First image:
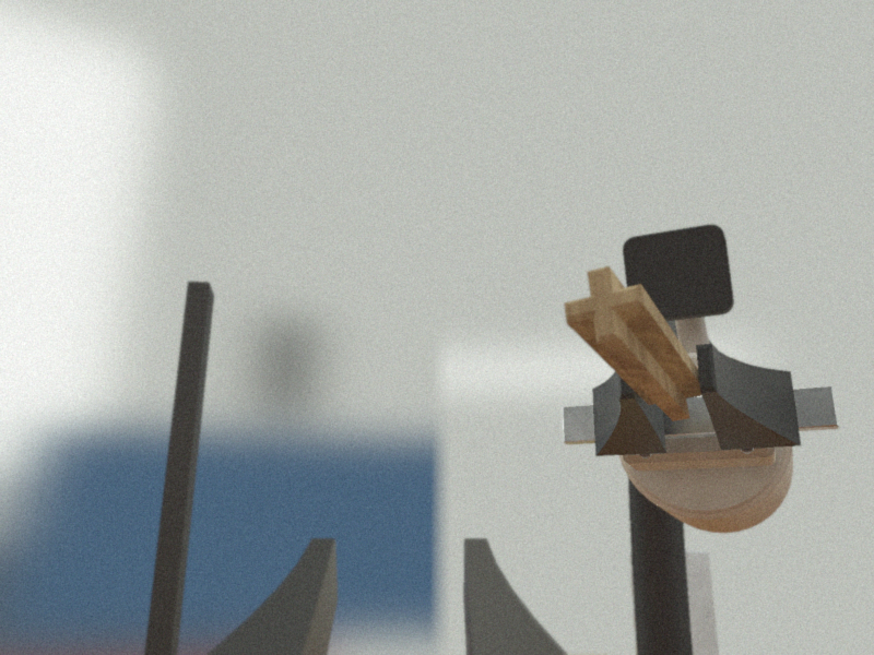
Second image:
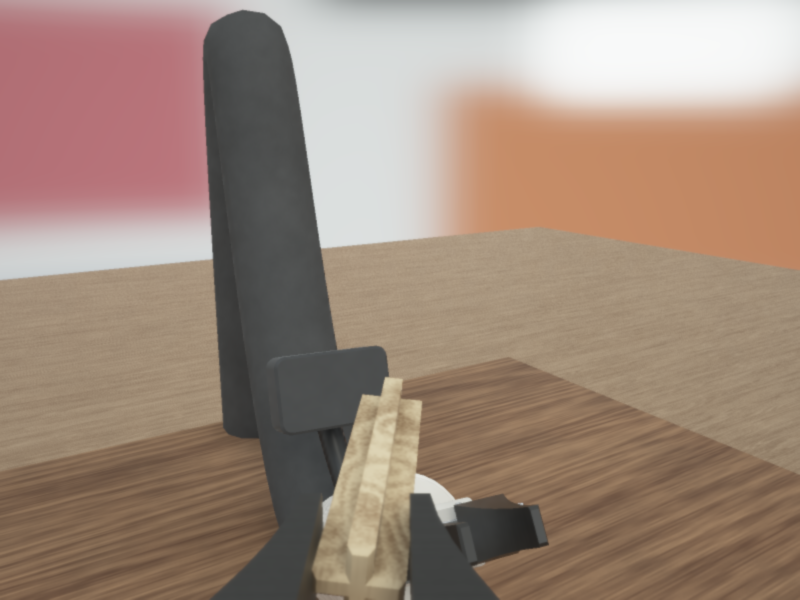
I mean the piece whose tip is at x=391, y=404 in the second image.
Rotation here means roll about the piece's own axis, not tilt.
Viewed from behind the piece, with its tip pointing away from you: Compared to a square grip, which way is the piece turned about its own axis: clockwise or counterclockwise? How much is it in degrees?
clockwise, 5°
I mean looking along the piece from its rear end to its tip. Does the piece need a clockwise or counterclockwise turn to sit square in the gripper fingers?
counterclockwise
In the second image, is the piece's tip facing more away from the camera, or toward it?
away
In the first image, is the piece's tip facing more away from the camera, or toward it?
toward
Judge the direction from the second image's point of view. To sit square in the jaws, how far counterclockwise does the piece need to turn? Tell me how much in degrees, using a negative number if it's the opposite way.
+5
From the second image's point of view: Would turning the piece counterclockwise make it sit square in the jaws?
yes
